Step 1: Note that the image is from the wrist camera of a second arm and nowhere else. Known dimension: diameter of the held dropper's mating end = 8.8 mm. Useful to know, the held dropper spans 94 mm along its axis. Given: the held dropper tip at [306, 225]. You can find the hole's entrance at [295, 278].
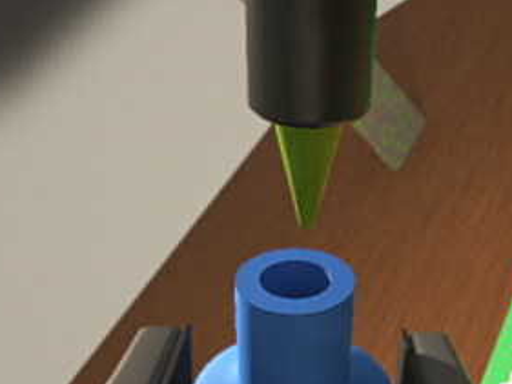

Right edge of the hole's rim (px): [331, 279]
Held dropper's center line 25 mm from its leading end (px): [310, 27]
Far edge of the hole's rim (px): [295, 260]
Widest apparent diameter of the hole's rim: 72 px
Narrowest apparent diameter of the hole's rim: 39 px
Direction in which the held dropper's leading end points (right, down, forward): [-0.04, 0.90, 0.44]
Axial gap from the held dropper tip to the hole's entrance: 11.0 mm
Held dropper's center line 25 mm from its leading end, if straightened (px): [310, 27]
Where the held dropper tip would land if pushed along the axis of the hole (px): [305, 296]
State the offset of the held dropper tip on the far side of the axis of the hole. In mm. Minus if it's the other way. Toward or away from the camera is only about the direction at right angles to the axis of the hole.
-4.4
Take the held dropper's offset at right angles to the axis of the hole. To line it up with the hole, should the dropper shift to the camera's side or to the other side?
the other side
